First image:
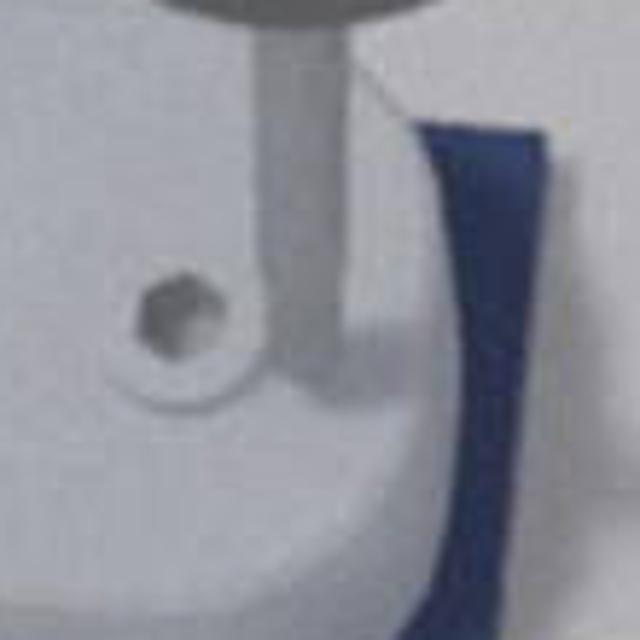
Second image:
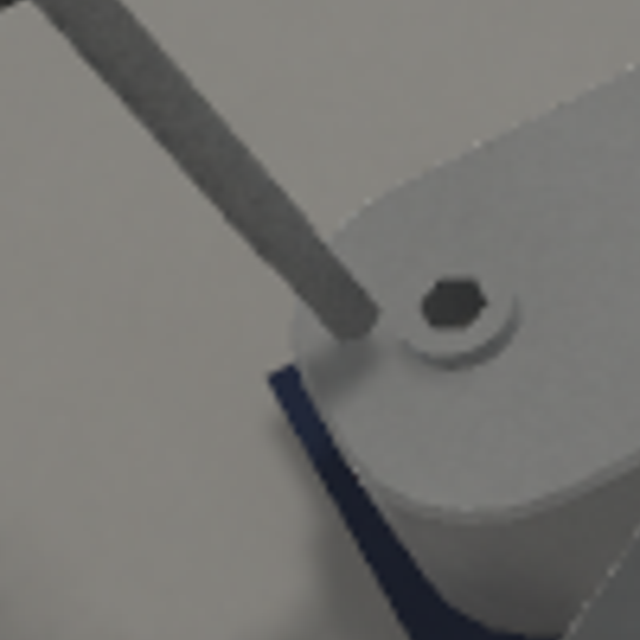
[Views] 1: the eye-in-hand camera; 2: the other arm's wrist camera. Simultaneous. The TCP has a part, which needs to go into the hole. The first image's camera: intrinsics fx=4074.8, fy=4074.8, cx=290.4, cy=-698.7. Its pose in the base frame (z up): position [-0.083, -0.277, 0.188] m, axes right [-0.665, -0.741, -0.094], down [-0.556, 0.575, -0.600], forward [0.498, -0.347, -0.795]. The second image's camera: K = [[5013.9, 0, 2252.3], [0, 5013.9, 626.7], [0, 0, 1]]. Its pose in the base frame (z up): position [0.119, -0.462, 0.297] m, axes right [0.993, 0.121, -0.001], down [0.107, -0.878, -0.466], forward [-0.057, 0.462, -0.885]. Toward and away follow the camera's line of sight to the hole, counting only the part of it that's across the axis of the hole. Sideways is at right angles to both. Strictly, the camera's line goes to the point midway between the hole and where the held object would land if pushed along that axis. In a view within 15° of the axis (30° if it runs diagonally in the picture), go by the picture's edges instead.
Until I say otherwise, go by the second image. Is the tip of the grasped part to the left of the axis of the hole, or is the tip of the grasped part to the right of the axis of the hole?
Left
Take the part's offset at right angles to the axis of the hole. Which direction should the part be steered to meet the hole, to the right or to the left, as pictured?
It should be steered to the right.
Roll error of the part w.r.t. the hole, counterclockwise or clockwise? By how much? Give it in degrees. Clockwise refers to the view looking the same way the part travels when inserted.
Counterclockwise, 8°
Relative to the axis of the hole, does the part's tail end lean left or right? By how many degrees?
Left, 5°
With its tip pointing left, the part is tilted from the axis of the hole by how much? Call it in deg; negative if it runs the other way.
-5
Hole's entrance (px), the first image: [181, 317]
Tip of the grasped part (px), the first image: [304, 351]
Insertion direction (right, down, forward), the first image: [0.09, 0.60, 0.79]
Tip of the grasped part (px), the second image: [354, 318]
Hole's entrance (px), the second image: [453, 304]
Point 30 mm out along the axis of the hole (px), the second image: [291, 38]
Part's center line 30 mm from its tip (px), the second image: [140, 73]
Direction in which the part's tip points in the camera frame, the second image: [0.07, 0.42, 0.90]
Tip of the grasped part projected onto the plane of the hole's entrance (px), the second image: [361, 329]
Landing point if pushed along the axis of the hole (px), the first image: [306, 363]
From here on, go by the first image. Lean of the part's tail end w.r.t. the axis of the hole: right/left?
Right
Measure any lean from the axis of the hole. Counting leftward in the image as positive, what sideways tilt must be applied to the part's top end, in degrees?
5°
